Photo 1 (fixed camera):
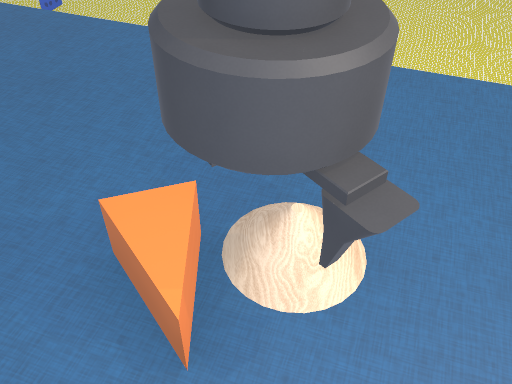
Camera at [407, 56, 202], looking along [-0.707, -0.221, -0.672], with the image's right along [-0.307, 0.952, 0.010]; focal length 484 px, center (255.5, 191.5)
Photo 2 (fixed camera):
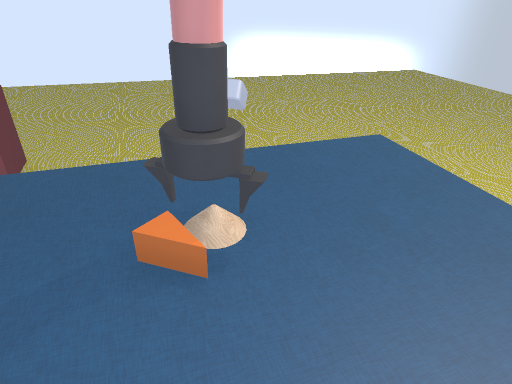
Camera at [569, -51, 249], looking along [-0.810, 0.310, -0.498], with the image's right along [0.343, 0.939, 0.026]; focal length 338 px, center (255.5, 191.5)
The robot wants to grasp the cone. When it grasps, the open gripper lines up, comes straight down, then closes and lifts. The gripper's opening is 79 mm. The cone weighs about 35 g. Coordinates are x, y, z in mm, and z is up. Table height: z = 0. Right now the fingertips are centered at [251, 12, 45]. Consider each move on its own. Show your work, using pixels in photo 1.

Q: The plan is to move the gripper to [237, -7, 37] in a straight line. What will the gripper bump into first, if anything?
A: Path of the gripper's tip: [266, 207] to [237, 193]
Height above the table: 45 mm to 37 mm
Nothing is in the way.
Answer: Nothing

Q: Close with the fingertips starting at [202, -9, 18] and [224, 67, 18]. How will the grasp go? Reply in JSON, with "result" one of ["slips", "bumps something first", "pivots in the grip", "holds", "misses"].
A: Open fingertips: [255, 177] and [381, 234]
Their height above the table: 18 mm
Way in: clear.
The fingers overlap it by 2 mm from their tips.
They meet a corner or a slope.
That's too steep for friction to hold.
Answer: {"result": "slips"}
